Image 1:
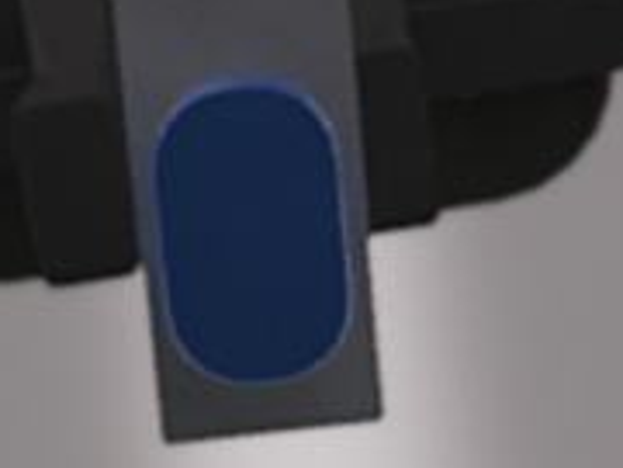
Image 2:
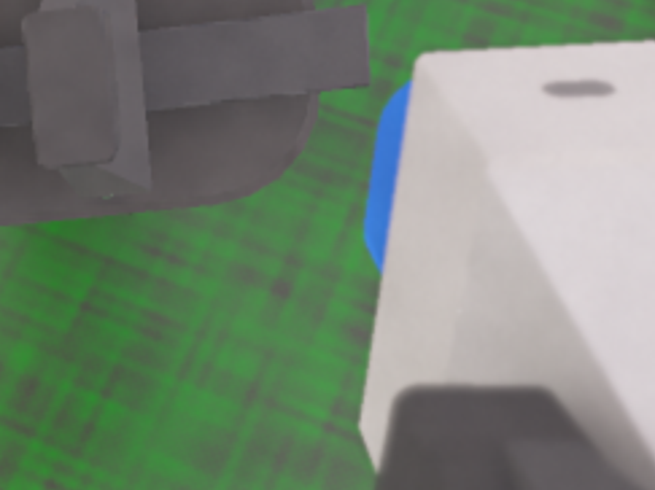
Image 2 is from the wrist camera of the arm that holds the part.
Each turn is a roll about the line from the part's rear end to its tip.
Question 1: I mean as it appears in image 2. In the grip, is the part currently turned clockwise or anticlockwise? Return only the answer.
Anticlockwise

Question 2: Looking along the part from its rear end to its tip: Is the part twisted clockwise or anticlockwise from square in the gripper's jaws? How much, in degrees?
Anticlockwise, 3.8°

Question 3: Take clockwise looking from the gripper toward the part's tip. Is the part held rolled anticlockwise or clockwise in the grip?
Anticlockwise
